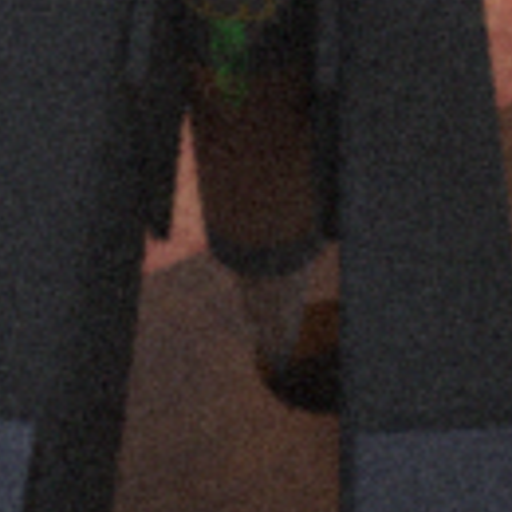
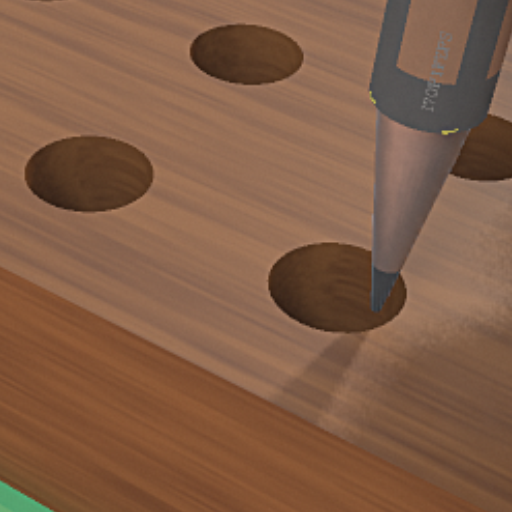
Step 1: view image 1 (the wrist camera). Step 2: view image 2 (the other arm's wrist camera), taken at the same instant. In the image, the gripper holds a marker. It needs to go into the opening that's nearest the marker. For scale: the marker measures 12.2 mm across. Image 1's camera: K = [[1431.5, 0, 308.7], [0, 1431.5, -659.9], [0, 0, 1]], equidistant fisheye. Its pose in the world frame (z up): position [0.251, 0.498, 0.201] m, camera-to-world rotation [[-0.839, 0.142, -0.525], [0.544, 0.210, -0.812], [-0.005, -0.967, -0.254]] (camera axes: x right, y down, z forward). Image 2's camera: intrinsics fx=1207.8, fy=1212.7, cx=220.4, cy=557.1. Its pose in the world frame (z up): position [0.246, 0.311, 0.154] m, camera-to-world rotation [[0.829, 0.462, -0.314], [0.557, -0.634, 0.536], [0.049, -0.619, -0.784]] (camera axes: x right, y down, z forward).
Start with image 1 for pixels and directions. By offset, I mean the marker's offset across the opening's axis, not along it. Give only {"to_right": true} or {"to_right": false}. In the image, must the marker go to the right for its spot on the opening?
{"to_right": true}

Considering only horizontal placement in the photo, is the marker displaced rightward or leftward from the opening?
It's displaced leftward.

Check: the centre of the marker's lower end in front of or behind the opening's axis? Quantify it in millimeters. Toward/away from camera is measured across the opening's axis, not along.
In front, 2.3 mm

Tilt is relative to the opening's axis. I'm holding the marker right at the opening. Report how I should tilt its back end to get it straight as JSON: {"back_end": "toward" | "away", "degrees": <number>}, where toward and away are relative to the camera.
{"back_end": "away", "degrees": 2}

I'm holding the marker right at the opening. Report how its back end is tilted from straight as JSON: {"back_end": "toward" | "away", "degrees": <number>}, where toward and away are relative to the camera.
{"back_end": "toward", "degrees": 2}
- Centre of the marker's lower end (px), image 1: (280, 371)
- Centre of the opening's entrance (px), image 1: (330, 356)
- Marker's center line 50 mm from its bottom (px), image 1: (253, 77)
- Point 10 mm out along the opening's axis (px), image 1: (330, 306)
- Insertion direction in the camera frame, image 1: [0.00, 0.97, 0.25]
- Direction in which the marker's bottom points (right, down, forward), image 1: [0.03, 0.96, 0.29]
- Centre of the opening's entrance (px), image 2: (337, 286)
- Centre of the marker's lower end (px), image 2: (375, 308)
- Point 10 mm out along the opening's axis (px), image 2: (348, 216)
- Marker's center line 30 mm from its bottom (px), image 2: (434, 74)
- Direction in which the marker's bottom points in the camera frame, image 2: [-0.09, 0.61, 0.79]
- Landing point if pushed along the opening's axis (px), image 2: (375, 309)
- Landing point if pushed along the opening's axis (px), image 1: (280, 372)
